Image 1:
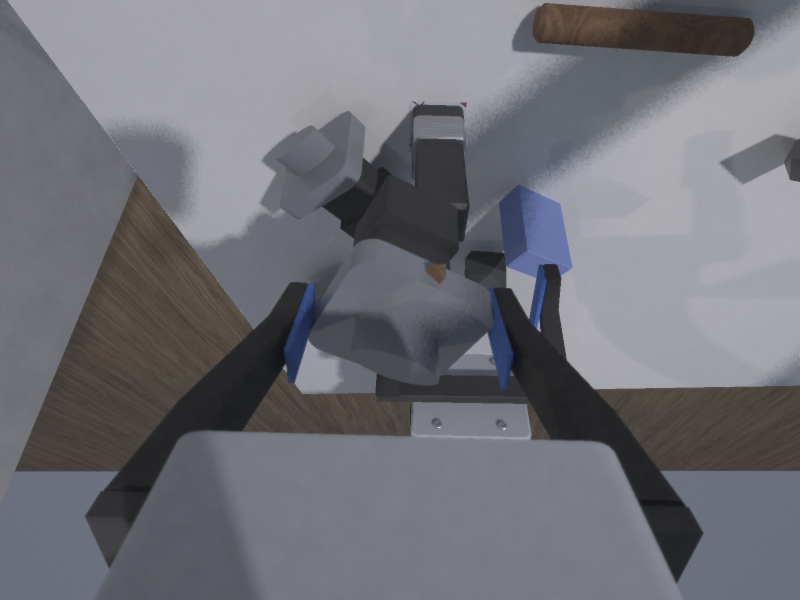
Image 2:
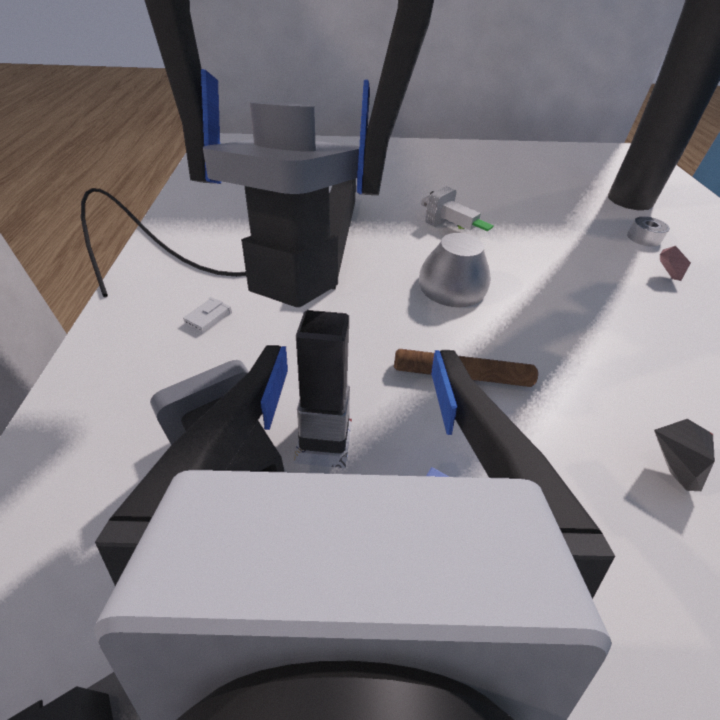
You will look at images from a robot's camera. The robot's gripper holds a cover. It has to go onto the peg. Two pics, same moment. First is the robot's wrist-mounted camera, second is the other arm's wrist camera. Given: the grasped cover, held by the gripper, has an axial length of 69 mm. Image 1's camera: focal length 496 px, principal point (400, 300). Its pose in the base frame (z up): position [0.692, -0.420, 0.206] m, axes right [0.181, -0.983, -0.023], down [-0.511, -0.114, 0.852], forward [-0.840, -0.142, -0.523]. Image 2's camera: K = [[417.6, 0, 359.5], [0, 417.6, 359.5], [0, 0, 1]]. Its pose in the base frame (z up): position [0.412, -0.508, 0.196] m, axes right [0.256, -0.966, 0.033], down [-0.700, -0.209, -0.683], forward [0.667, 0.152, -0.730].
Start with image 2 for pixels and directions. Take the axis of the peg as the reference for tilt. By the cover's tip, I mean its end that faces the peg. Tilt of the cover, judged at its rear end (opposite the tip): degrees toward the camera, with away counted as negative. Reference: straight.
-4°
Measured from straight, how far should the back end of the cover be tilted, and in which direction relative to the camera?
4°, toward the camera
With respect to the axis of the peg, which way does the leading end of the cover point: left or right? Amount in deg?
1 degree right
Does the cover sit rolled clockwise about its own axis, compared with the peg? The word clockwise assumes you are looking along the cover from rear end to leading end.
Yes
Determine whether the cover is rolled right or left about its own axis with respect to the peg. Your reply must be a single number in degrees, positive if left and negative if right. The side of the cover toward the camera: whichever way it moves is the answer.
27
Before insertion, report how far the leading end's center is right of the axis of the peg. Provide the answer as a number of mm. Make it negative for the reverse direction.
-12
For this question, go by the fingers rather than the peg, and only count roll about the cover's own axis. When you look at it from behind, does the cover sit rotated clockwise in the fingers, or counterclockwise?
clockwise
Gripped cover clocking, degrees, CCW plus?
-28°
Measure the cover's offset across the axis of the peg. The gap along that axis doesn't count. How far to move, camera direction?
14 mm toward the camera.
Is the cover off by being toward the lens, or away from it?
Away from the lens, 14 mm.
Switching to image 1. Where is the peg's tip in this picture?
(441, 225)
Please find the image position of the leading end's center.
(405, 219)
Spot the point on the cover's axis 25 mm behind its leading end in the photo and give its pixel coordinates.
(402, 263)
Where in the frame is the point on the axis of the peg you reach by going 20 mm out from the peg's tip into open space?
(442, 261)
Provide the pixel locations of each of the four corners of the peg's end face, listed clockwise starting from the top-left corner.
(420, 208), (465, 209), (460, 242), (418, 241)
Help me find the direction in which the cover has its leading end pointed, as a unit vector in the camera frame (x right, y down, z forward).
[0.05, -0.72, 0.69]
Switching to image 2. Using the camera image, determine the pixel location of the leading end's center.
(294, 287)
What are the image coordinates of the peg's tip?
(323, 322)
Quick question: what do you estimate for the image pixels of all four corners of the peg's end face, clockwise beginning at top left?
(307, 309), (346, 312), (341, 335), (299, 332)
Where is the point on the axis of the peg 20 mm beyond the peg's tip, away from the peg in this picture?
(323, 280)
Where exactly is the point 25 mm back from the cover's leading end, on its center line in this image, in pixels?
(290, 230)
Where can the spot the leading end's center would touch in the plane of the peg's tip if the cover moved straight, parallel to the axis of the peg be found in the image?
(295, 305)
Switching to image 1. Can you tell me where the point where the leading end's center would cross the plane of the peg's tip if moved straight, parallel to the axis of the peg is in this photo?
(405, 203)
